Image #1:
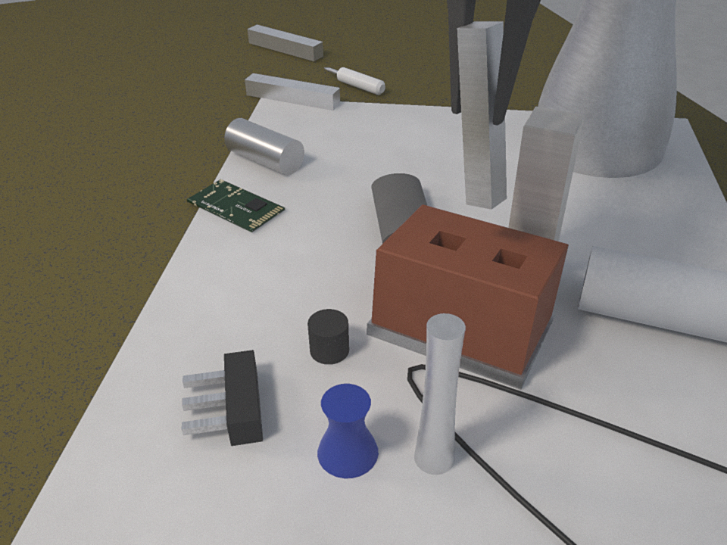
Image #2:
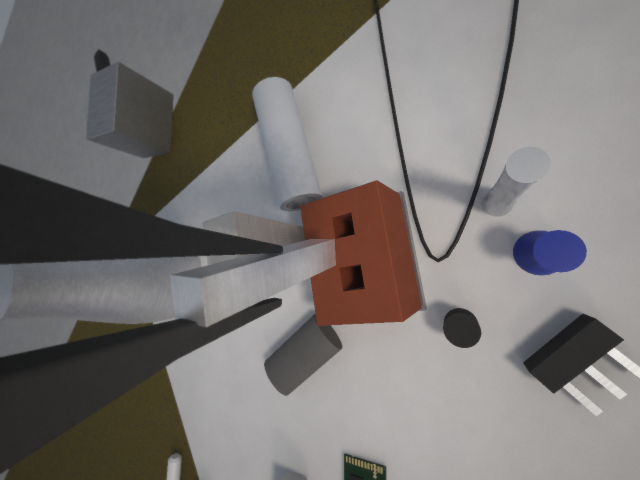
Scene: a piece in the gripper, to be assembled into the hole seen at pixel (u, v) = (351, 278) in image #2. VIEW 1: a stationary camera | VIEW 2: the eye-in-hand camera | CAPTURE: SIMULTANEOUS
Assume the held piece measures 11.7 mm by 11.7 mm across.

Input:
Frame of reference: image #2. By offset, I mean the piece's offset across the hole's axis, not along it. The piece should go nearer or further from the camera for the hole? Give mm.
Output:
Nearer, 2.1 mm.
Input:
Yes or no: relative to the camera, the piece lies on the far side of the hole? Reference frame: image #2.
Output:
Yes
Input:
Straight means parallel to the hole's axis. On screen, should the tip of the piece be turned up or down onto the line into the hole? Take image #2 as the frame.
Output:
down
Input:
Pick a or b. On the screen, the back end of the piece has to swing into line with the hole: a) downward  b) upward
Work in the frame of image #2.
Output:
b
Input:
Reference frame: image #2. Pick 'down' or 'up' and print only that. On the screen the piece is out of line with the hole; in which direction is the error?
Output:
up
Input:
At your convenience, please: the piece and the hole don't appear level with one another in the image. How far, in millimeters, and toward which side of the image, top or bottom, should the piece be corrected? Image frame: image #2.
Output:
Toward the bottom, 13.5 mm
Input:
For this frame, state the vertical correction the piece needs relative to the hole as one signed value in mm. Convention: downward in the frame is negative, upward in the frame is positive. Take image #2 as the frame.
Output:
-13.5 mm
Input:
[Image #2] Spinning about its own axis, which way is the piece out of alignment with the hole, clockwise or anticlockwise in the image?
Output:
It's out clockwise.
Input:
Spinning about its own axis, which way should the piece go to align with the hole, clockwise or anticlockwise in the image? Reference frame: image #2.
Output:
It should go anticlockwise.
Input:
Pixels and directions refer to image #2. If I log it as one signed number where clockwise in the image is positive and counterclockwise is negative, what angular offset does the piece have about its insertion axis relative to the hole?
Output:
12.1°
